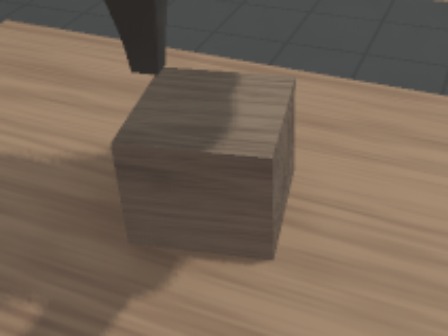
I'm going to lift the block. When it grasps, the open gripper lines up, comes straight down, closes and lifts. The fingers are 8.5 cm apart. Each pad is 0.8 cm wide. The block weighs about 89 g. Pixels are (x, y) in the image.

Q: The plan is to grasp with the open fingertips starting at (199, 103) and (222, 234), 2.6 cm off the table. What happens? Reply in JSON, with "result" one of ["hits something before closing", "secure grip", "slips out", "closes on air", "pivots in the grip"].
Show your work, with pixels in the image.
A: Way in: clear.
The fingers overlap it by 2.1 cm from their tips.
Width at the pads: 6.2 cm
Once gripped, the pads press on it about 20° from head-on.
Weight: about 89 g
Center of mass: (213, 158), 0.2 cm horizontally from the middle of where it's gripped
The pads can hold that.
Answer: {"result": "secure grip"}
